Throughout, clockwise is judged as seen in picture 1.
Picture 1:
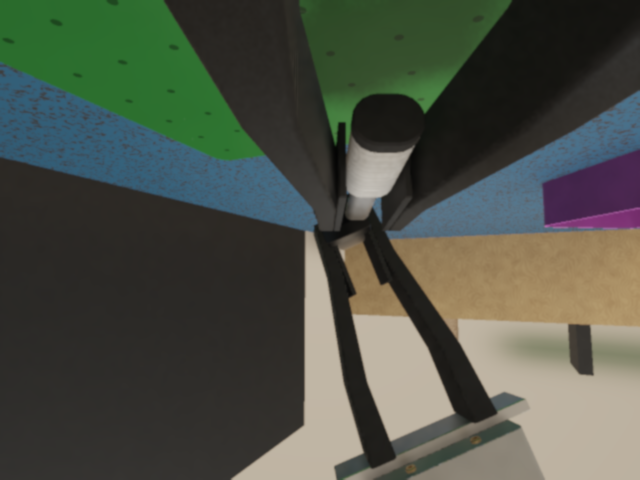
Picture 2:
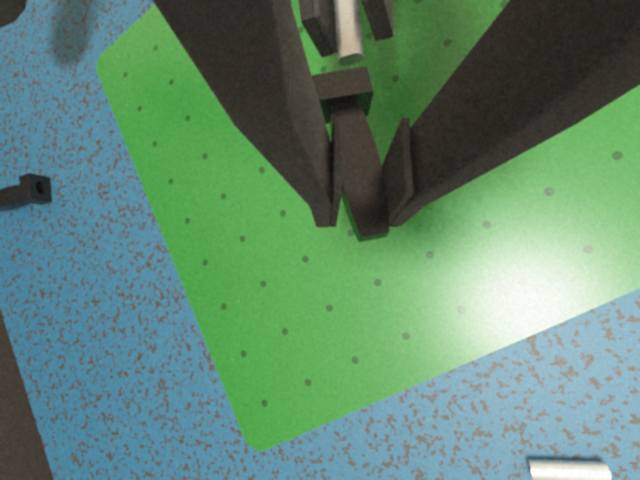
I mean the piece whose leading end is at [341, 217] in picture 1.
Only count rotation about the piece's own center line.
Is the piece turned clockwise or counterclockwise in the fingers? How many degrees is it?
Counterclockwise, 1°
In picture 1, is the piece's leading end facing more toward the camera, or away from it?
Toward
